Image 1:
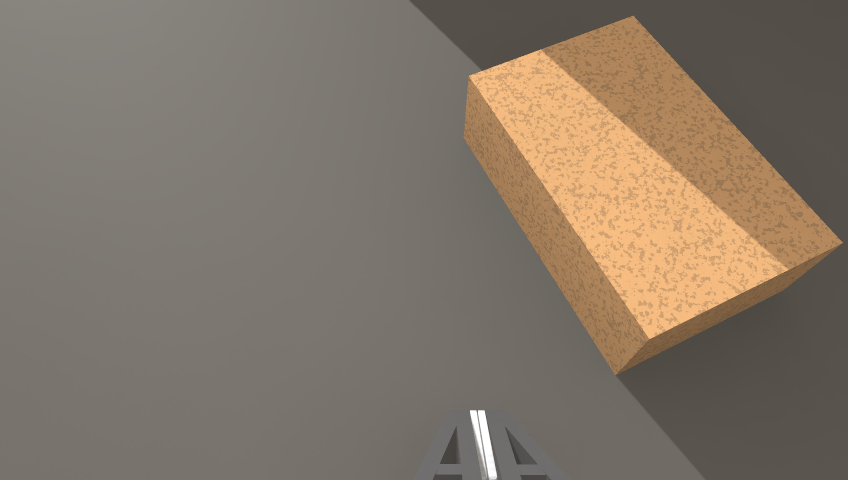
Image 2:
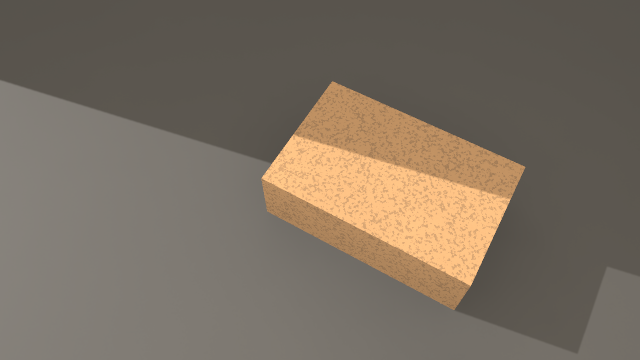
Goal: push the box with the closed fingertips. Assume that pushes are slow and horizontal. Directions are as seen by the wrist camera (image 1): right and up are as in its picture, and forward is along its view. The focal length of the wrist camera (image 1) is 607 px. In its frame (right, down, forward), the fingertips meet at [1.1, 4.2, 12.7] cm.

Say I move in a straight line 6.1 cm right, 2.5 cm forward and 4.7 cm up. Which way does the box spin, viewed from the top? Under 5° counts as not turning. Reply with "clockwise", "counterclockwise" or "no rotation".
counterclockwise
